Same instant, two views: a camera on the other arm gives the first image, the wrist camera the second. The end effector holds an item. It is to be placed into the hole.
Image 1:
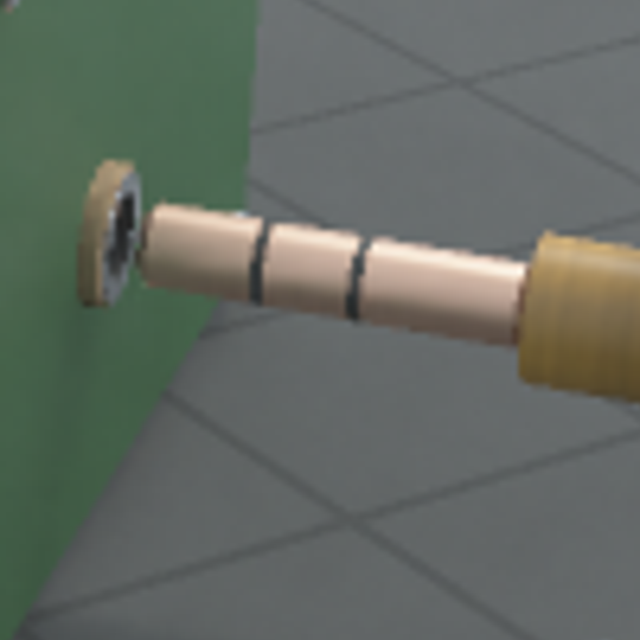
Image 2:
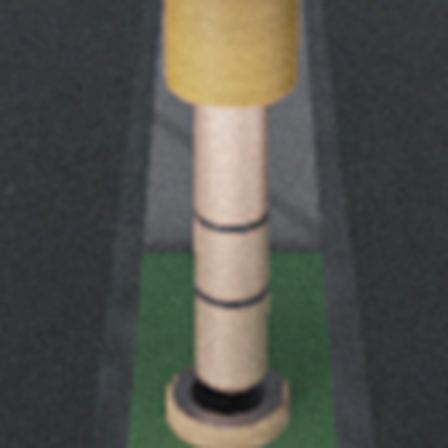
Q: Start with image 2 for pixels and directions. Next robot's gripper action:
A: It's lined up and straight, so push it straight in.
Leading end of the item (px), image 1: (143, 242)
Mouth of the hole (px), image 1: (121, 237)
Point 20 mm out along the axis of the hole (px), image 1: (379, 280)
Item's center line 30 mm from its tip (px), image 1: (534, 309)
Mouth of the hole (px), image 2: (228, 392)
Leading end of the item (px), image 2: (231, 374)
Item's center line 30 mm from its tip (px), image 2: (232, 75)
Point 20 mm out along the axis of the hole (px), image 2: (228, 197)
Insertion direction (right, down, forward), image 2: [0.00, 0.94, 0.33]
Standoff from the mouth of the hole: 1.8 mm
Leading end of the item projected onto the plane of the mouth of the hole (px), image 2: (231, 392)
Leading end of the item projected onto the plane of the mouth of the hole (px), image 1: (120, 238)
